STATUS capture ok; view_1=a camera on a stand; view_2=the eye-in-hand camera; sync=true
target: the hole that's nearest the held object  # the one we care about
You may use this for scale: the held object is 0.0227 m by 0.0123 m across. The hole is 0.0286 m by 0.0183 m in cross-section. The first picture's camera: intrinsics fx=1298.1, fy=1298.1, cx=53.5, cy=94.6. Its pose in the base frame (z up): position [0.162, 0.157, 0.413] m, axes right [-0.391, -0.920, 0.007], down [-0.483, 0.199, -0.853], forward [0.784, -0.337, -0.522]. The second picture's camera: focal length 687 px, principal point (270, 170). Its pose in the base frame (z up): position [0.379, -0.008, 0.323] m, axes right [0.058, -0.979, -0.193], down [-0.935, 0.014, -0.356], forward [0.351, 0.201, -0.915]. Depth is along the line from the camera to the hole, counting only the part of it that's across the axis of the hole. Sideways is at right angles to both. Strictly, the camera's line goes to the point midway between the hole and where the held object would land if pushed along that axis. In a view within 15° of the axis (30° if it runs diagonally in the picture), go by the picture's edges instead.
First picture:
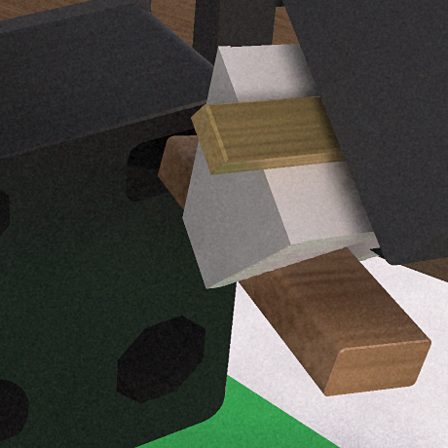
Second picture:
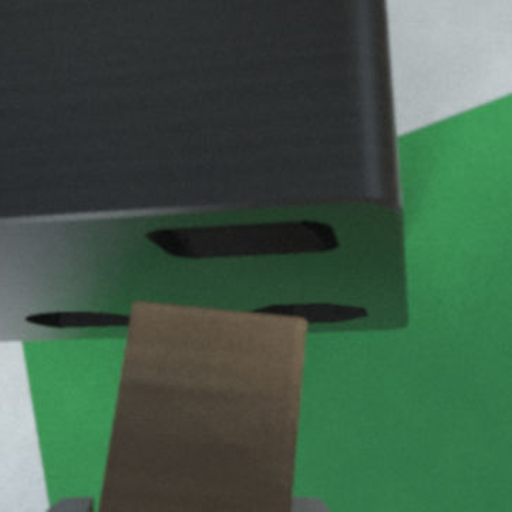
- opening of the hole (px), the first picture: (174, 162)
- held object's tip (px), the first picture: (202, 155)
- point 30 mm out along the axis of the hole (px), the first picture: (238, 225)
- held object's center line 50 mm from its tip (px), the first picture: (303, 277)
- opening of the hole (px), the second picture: (244, 241)
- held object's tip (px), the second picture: (222, 315)
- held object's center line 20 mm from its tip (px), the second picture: (202, 475)
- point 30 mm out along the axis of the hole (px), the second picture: (242, 448)
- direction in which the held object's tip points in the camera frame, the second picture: [0.10, -0.94, 0.34]
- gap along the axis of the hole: 13.1 mm
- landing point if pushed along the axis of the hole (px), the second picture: (224, 222)
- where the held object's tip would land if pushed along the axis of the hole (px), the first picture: (174, 129)
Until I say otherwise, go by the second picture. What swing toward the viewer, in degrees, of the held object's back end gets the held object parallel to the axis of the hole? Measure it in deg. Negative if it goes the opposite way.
+1.7
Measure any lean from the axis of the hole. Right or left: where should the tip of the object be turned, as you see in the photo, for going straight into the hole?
left
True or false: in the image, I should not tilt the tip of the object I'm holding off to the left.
False
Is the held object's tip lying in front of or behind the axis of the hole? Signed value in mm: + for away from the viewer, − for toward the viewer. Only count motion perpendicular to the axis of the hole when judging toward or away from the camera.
-9.8
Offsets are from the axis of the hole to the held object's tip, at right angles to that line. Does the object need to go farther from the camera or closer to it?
Farther from the camera, by 9.8 mm.
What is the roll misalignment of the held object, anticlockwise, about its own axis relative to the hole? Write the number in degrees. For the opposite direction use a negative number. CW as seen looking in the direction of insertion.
-11.1
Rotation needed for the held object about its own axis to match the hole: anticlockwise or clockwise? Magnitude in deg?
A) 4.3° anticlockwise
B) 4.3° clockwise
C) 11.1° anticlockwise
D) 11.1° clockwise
C
